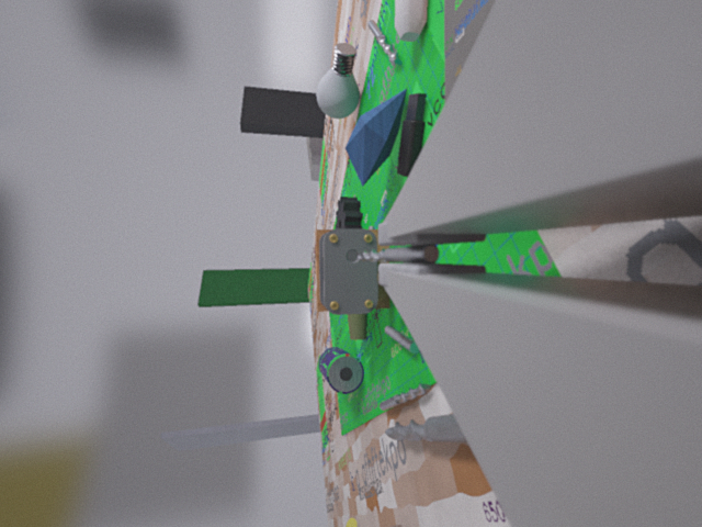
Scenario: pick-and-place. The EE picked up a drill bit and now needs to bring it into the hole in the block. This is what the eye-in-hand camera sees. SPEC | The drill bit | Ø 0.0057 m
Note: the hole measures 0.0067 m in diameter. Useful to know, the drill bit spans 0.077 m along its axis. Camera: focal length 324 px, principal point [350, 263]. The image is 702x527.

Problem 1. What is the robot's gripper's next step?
It's lined up and straight, so guide it straight in.
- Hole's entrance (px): [353, 256]
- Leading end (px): [362, 256]
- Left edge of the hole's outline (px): [347, 256]
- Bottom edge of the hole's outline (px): [353, 262]
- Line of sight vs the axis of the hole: 13.0°
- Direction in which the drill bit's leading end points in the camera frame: [-0.21, -0.01, 0.98]
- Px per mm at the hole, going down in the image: 1.8
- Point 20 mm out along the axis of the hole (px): [361, 256]

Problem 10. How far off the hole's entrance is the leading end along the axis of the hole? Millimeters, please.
Can't tell exactly from nearly end-on: probably 7 to 26 mm. A side view would settle it.
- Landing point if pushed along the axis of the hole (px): [353, 256]
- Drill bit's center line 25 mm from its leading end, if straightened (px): [377, 256]
